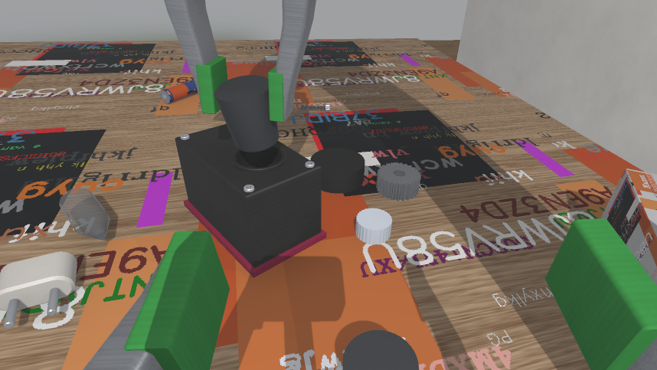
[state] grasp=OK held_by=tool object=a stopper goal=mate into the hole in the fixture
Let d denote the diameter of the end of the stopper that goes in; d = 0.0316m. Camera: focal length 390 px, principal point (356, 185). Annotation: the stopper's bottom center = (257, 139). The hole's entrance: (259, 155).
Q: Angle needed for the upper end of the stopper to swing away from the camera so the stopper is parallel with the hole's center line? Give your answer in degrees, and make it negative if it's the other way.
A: 6
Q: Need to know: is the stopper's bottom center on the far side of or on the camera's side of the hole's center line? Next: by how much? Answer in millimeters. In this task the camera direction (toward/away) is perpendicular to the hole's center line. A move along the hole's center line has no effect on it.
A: 0.0 mm
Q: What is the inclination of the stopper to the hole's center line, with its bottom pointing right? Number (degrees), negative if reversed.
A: 9
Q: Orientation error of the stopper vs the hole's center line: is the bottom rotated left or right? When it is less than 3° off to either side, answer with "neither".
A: Right
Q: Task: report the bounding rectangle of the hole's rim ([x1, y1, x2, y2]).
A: [234, 145, 282, 167]
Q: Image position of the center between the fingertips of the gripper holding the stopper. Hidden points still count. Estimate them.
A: (248, 111)
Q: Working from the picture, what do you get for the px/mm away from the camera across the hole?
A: 0.7
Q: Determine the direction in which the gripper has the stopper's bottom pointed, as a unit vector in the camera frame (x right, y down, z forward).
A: [0.08, 0.75, 0.66]
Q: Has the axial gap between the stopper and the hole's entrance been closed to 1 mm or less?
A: No
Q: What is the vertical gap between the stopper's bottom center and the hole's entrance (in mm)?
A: 12.5
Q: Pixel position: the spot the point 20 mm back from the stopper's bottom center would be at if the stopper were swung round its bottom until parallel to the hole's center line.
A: (254, 110)
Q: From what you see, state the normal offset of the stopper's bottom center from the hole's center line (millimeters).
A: 0.0
